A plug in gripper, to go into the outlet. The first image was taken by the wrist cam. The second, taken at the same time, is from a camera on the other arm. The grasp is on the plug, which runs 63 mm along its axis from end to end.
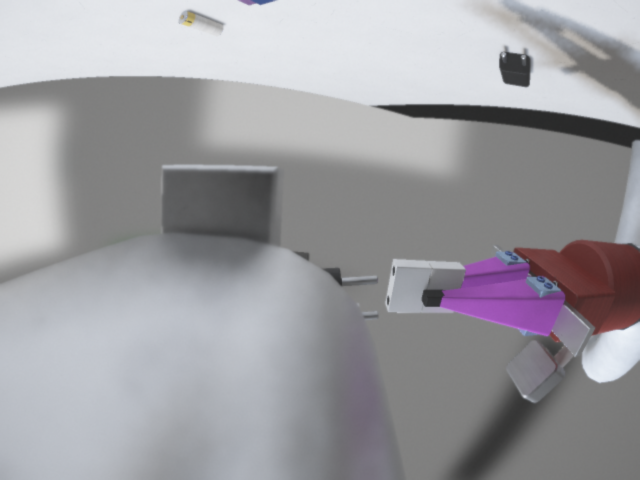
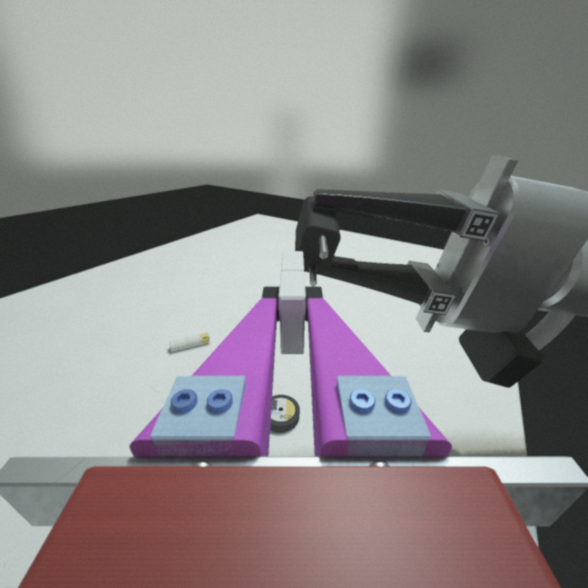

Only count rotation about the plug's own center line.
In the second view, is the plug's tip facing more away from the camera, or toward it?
toward
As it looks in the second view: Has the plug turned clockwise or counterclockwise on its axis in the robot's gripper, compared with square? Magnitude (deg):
5 deg clockwise
